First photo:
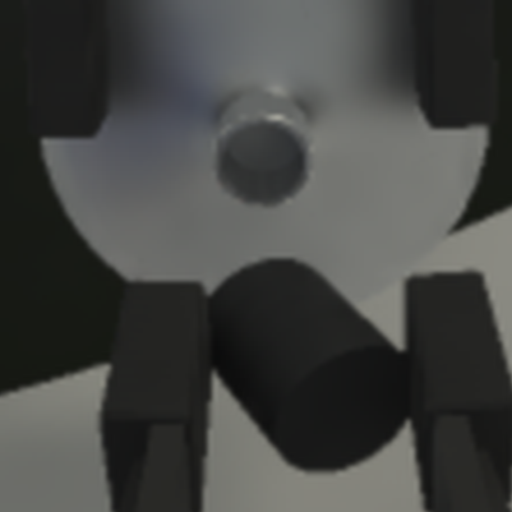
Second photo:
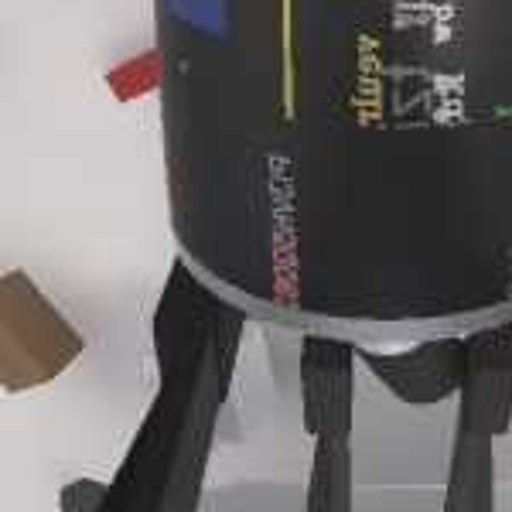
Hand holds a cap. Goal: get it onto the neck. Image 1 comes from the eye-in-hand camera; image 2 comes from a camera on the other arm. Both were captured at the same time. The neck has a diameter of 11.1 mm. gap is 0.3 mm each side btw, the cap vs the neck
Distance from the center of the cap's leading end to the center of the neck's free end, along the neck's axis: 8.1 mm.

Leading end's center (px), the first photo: (262, 317)
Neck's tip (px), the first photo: (262, 161)
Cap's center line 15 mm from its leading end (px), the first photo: (330, 392)
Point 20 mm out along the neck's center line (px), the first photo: (261, 213)
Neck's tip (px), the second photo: (386, 332)
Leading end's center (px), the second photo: (383, 313)
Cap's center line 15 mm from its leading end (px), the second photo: (421, 359)
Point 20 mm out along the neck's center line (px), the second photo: (386, 425)
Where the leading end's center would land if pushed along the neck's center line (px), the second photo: (383, 275)
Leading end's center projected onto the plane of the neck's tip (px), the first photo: (262, 291)

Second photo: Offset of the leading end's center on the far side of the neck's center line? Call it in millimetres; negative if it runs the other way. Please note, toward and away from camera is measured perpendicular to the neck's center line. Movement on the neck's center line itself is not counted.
15.7

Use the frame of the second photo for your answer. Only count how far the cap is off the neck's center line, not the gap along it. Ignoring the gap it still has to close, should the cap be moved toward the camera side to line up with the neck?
Yes

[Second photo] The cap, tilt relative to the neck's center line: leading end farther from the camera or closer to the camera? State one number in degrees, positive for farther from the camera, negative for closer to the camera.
-14

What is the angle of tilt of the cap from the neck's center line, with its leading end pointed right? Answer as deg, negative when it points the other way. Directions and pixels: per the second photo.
-26

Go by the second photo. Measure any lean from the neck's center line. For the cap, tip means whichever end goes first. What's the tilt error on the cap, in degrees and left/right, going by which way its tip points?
26° left

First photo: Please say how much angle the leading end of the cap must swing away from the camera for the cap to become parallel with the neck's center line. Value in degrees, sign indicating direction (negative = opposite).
12

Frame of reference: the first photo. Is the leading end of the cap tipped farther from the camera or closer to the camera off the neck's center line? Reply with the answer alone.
Closer
